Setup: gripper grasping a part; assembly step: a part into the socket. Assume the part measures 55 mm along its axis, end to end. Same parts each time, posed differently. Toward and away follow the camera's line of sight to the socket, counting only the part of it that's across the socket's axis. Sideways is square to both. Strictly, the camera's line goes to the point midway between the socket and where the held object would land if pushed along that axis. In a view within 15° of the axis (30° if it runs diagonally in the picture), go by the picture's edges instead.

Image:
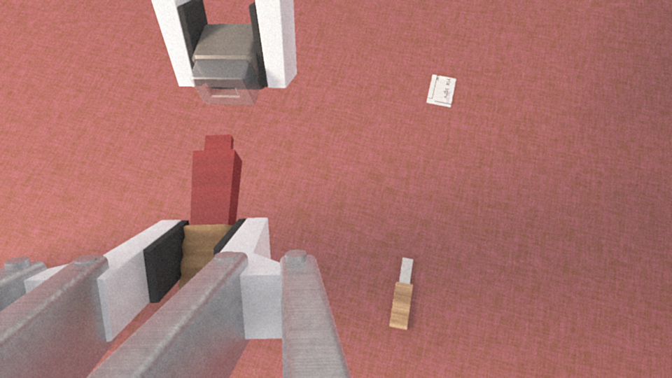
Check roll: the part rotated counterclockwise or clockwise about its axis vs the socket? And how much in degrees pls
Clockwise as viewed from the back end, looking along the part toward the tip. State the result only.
7° clockwise
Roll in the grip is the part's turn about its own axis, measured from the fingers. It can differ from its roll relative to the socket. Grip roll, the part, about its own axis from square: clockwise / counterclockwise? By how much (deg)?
0°
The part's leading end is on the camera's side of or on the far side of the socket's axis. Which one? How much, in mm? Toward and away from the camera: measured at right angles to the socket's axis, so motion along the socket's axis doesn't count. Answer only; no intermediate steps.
0.9 mm to the far side
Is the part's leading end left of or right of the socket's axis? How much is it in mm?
3.4 mm right
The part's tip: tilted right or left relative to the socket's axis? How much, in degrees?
12° left

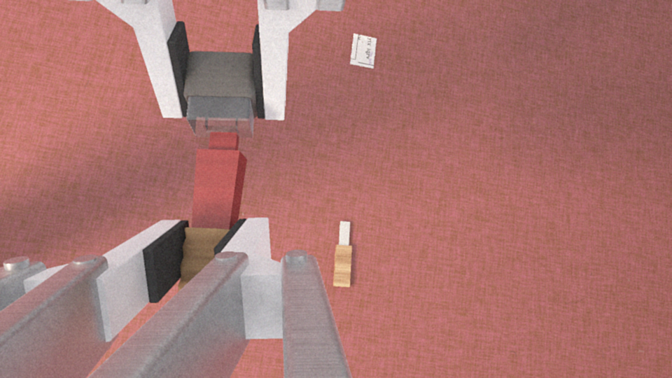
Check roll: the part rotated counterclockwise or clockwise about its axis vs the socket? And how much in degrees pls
6° counterclockwise
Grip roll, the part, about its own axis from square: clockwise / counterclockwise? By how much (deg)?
0°
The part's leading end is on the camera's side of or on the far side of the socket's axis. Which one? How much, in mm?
2.9 mm to the camera's side
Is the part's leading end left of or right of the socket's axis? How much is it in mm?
1.3 mm right
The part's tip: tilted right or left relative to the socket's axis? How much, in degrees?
2° right

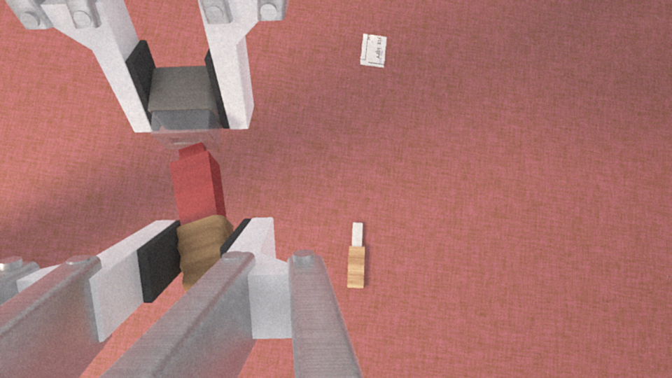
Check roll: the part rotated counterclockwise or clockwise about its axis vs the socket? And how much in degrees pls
5° counterclockwise
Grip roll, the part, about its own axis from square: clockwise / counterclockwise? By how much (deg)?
7° counterclockwise
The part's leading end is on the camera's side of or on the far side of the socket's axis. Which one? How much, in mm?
0.1 mm to the far side
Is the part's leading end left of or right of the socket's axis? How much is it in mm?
2.3 mm right
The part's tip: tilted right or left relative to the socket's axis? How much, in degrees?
11° left

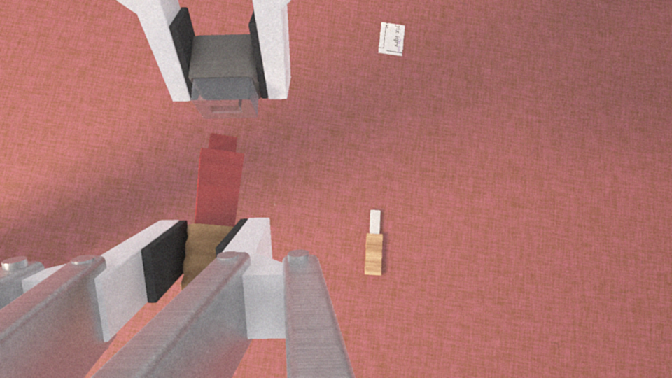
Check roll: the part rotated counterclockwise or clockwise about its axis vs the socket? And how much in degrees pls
22° clockwise
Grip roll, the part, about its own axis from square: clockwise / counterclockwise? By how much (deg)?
22° clockwise
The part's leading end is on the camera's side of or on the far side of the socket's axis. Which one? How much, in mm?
1.6 mm to the camera's side
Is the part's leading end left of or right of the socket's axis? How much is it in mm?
0.1 mm right
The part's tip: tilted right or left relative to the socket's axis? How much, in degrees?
1° right

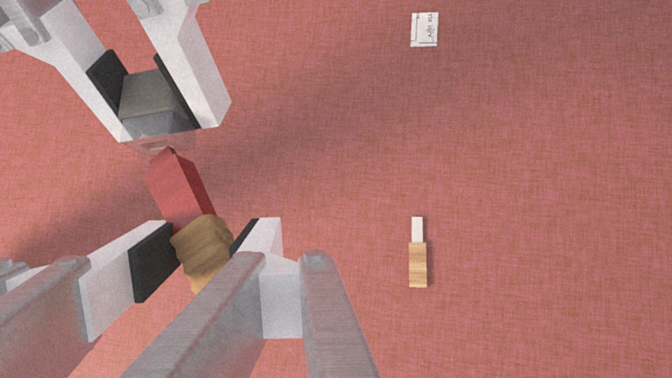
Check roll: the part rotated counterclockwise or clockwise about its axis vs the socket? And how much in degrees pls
2° counterclockwise
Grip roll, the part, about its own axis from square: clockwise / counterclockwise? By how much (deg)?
19° counterclockwise
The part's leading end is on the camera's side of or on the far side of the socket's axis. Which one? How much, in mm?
1.2 mm to the far side
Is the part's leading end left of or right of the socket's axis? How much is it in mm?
1.4 mm right
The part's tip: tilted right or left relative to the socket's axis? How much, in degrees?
24° left

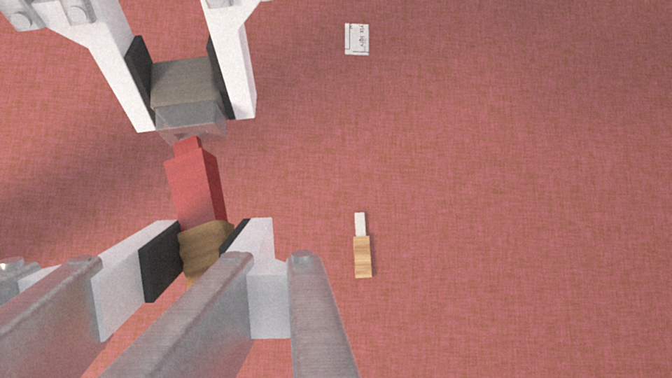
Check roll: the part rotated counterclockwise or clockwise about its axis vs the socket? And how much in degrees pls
11° counterclockwise
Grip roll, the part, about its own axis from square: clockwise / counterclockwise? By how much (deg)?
11° counterclockwise
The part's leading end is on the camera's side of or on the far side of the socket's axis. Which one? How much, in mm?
0.1 mm to the camera's side
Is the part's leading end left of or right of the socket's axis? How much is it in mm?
1.9 mm left
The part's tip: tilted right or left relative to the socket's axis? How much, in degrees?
10° left

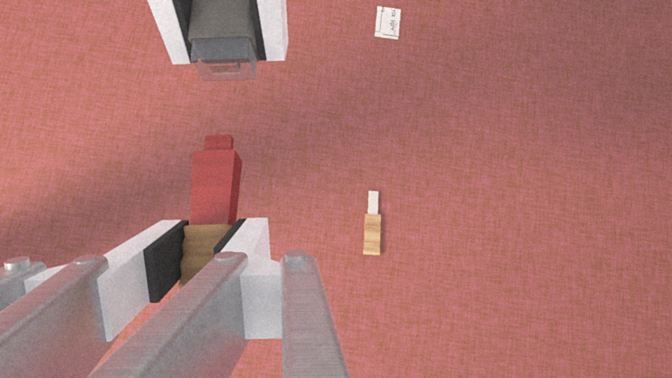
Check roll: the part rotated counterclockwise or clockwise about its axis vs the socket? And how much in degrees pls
0°
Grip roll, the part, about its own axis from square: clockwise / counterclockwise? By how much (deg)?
0°
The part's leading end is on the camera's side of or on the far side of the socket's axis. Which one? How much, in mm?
0.0 mm
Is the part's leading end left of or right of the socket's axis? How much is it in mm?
0.0 mm
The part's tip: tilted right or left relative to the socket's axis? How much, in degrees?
0°

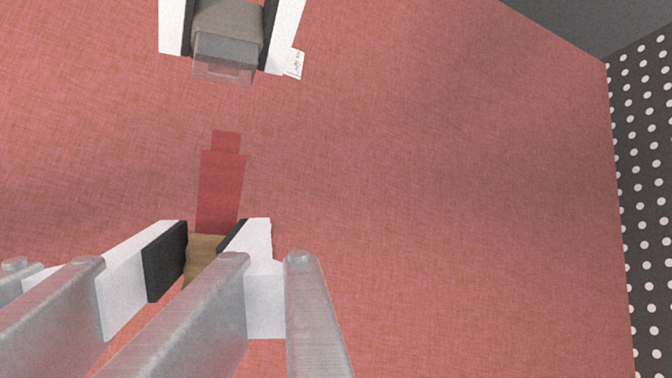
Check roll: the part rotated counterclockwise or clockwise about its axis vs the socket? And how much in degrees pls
6° counterclockwise
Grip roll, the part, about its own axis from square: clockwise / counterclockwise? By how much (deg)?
16° clockwise
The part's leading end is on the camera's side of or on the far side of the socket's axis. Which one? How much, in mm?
0.0 mm
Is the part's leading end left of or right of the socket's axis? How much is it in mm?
1.9 mm right
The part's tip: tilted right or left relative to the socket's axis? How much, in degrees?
3° right
